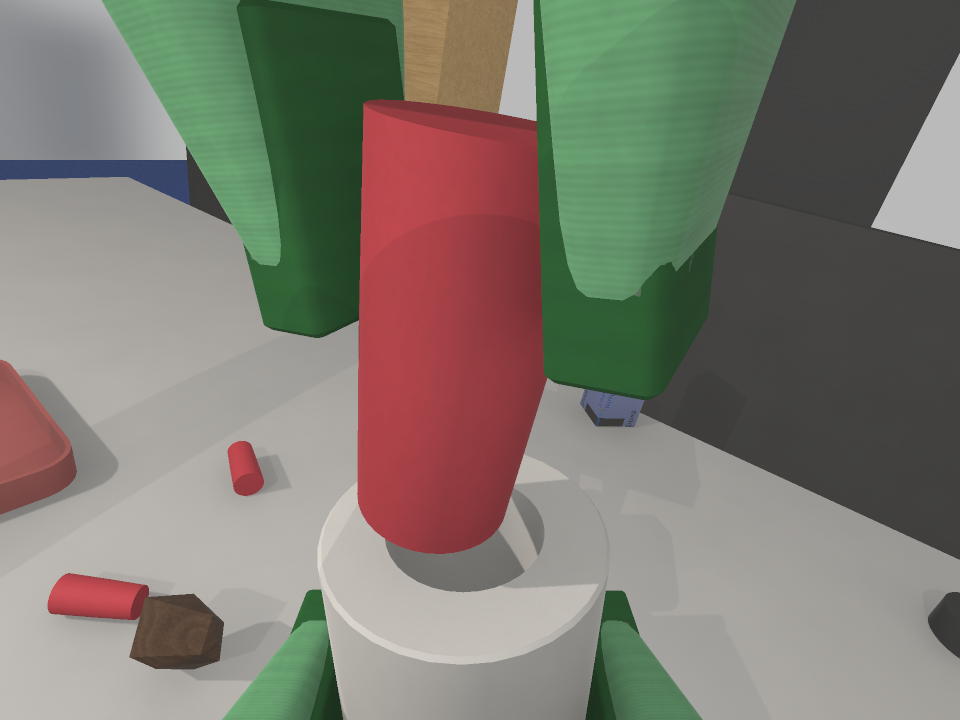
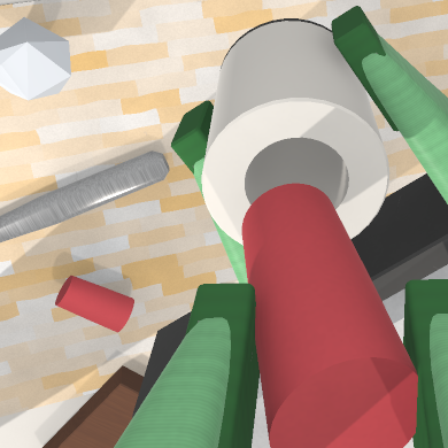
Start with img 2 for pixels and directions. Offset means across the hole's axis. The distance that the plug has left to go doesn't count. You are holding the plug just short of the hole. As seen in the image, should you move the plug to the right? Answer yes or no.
Yes

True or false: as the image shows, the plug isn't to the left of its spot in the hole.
False

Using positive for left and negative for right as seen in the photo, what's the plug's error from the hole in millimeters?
+2 mm

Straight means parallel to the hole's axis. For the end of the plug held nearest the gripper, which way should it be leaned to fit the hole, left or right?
left

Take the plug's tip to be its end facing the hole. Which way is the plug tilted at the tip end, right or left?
Left

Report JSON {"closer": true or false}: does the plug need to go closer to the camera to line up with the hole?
{"closer": true}
